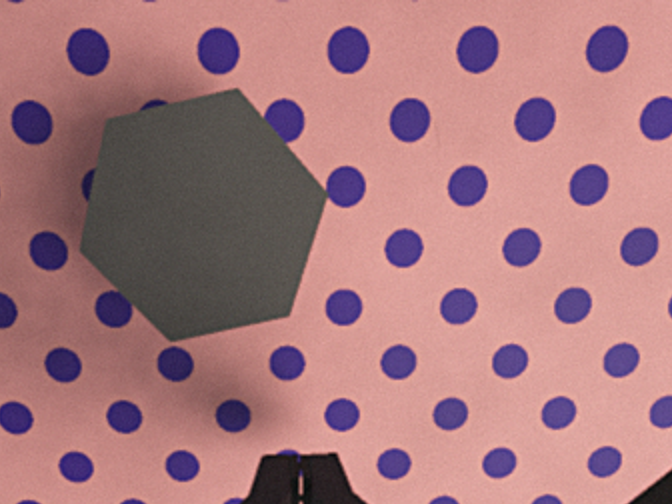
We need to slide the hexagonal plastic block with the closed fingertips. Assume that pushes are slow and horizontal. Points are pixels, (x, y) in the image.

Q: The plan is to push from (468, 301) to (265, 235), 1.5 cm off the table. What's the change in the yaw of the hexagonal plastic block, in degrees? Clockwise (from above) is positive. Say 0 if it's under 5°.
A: 0
